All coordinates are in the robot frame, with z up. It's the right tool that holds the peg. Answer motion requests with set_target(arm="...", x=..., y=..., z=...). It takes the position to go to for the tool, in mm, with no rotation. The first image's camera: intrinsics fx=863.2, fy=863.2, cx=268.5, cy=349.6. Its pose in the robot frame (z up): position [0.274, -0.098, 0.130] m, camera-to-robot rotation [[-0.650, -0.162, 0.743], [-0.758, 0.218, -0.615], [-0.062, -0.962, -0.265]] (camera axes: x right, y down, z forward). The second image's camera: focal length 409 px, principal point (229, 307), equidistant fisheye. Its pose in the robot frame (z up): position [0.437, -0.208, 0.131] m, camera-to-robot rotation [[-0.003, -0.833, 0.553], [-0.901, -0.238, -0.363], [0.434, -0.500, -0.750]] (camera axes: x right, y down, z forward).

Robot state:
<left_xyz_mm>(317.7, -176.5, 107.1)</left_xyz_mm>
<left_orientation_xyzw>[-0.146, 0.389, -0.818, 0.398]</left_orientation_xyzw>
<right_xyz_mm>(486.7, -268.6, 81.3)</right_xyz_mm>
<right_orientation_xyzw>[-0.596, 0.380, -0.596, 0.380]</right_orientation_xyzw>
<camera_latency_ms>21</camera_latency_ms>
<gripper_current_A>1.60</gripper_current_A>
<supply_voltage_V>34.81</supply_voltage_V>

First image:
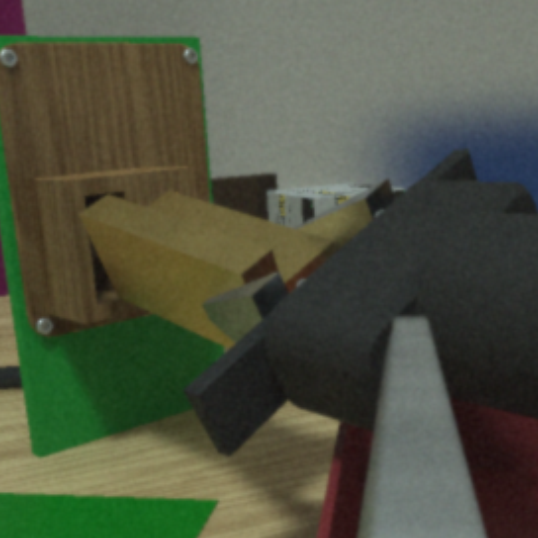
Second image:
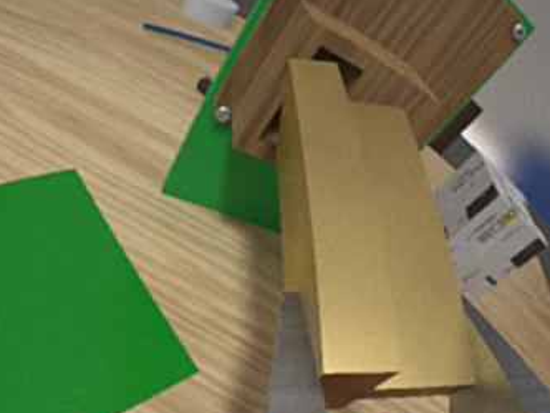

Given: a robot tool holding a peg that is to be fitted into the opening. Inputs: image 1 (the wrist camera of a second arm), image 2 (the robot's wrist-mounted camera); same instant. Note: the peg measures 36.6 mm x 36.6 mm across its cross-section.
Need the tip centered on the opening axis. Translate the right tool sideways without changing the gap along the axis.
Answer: set_target(arm="right", x=486.7, y=-274.3, z=74.5)
